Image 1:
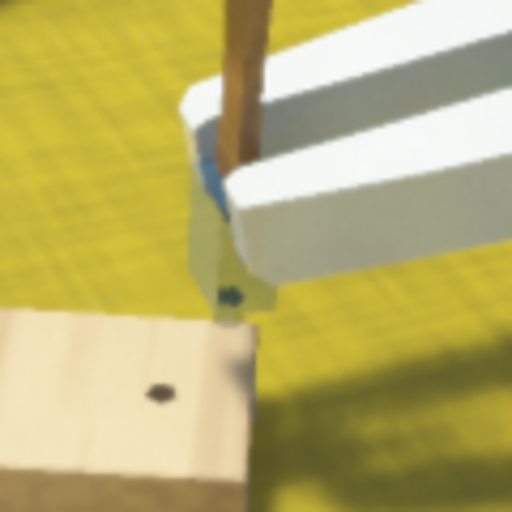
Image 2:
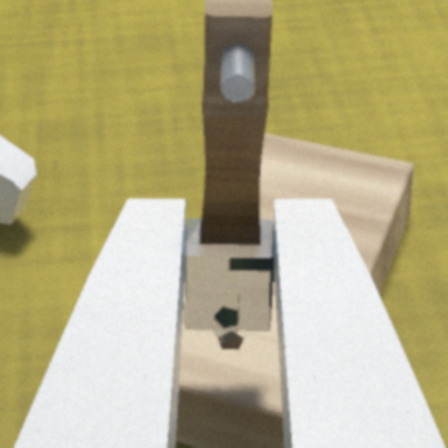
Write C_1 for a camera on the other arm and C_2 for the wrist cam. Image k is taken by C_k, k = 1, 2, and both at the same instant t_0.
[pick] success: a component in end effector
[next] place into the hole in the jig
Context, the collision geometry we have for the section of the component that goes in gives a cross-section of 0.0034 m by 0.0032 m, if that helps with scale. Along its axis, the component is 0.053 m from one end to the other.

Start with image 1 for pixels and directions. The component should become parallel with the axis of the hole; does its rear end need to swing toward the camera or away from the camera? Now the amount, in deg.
Toward, 3 degrees
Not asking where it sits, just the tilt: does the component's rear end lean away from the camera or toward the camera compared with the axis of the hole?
Away
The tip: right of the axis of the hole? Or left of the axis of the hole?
Right
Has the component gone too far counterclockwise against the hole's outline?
Yes
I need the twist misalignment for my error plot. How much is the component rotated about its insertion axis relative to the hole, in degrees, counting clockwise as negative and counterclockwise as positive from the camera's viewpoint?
21°
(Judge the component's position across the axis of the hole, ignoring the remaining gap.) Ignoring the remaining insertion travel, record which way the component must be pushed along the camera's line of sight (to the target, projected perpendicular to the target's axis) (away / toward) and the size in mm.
Toward, 1.8 mm
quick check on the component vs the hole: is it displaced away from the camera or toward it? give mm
away from the camera, 1.8 mm
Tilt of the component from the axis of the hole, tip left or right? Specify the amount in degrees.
Left, 1 degree
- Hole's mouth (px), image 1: (162, 393)
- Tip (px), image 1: (228, 321)
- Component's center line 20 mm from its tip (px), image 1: (238, 161)
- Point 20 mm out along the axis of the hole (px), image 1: (161, 246)
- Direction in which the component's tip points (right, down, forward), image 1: [-0.10, 0.79, 0.61]
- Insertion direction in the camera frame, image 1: [-0.07, 0.76, 0.65]
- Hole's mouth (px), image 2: (230, 341)
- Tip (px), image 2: (226, 334)
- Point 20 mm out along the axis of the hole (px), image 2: (228, 234)
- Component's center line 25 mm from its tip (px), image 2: (231, 193)
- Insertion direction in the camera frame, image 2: [0.02, 0.85, 0.53]
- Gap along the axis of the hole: 9.1 mm
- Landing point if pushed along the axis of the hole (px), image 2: (227, 381)
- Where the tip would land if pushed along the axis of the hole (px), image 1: (226, 385)
